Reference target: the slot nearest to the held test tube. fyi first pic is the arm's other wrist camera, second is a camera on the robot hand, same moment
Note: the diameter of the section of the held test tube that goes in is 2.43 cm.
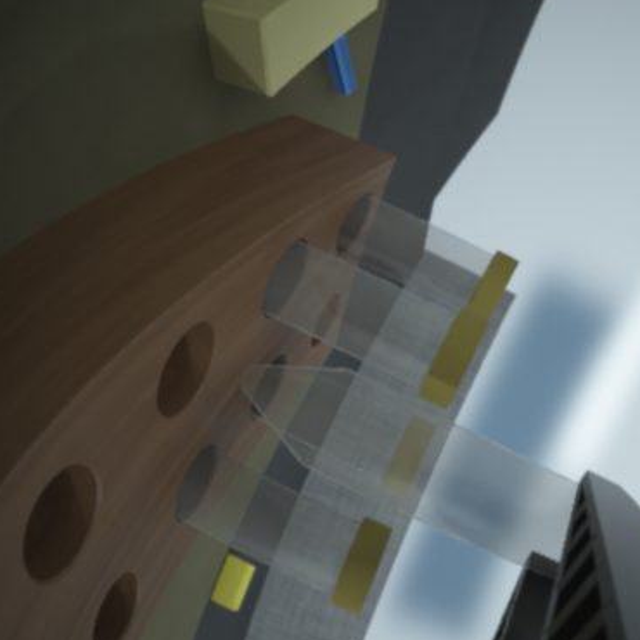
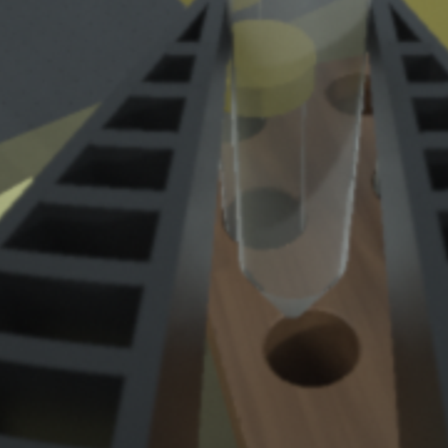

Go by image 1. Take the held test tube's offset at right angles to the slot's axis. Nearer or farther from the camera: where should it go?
farther
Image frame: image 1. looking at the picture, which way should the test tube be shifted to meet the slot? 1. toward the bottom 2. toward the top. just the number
1
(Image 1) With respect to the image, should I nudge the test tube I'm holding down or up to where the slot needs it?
down
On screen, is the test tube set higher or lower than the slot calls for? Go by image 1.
higher
